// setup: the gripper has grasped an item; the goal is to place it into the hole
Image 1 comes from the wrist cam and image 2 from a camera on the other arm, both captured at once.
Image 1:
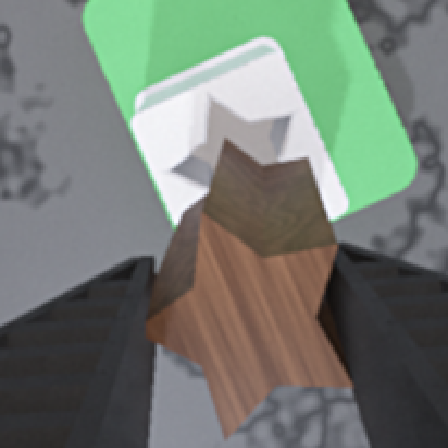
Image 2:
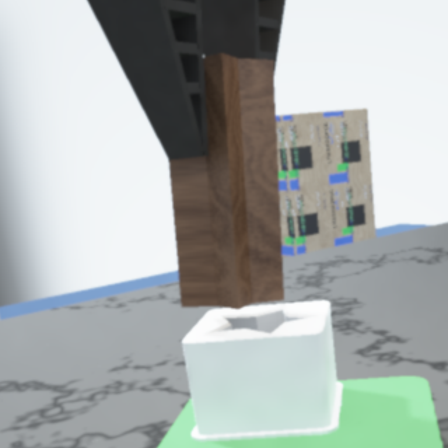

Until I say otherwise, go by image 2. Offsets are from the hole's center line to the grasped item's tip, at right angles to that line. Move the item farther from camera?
No
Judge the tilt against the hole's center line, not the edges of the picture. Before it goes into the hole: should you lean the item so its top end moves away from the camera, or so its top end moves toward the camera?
toward
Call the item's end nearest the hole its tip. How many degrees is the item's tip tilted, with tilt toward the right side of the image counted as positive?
-4.1°
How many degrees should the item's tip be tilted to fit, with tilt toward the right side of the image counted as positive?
4.1°
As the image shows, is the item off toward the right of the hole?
No
